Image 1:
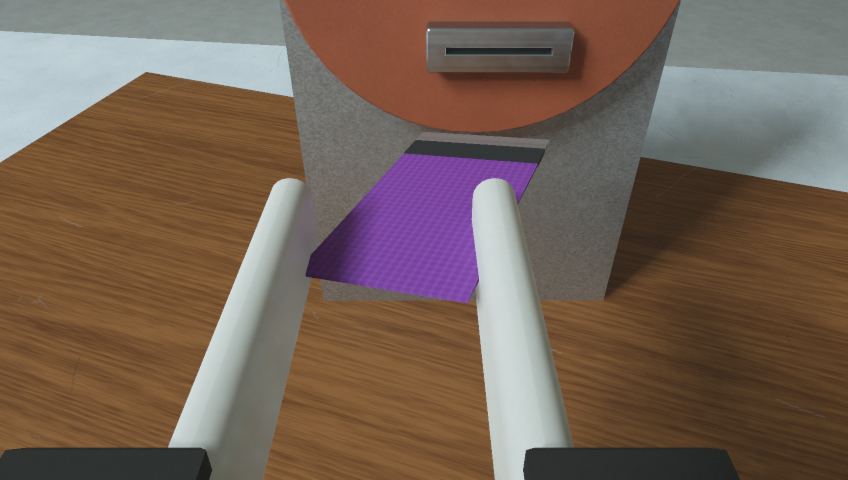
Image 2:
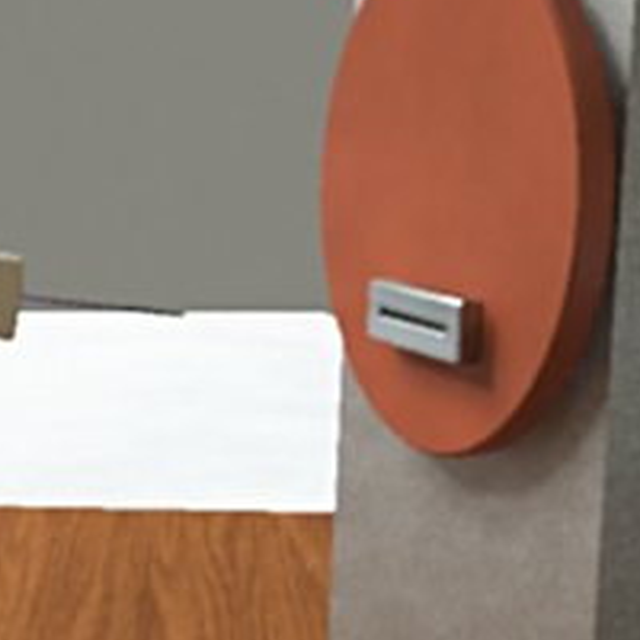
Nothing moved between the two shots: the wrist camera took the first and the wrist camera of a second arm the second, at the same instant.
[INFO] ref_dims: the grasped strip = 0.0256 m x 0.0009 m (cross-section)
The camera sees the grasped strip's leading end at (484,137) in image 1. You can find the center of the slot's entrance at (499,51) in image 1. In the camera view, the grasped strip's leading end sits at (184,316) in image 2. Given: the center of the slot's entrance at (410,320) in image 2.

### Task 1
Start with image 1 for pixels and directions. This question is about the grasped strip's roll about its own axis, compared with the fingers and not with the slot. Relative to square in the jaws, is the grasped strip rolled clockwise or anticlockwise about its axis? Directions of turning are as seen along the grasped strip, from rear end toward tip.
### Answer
Anticlockwise
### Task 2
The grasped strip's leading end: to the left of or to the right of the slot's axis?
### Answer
Left
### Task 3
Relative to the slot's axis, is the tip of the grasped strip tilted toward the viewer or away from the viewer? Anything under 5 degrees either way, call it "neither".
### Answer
Away
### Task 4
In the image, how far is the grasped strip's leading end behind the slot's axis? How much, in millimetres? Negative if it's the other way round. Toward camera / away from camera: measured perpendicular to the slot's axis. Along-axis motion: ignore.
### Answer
-2
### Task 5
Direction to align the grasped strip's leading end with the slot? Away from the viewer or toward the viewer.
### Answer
Away
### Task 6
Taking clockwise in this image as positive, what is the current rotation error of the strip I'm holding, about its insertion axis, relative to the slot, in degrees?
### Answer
-6.8°
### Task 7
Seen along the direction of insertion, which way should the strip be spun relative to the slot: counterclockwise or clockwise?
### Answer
It should be spun clockwise.
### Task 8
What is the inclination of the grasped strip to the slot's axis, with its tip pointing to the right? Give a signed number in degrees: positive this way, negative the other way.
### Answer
19.5
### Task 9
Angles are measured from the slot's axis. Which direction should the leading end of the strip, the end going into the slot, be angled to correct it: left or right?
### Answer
left
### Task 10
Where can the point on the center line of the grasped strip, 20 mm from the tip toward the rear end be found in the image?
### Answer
(450,184)
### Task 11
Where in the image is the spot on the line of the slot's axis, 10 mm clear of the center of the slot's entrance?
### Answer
(503,68)
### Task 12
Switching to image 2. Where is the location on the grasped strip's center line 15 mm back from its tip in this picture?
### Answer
(101,307)
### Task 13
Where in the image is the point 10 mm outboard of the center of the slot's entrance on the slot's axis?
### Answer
(362,321)
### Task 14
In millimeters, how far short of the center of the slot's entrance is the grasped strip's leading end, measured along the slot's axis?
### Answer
43 mm
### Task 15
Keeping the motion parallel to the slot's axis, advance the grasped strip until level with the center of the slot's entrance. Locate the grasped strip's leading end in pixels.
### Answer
(393,312)
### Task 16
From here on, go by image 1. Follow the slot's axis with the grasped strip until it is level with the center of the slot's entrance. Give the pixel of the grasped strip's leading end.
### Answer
(471,49)
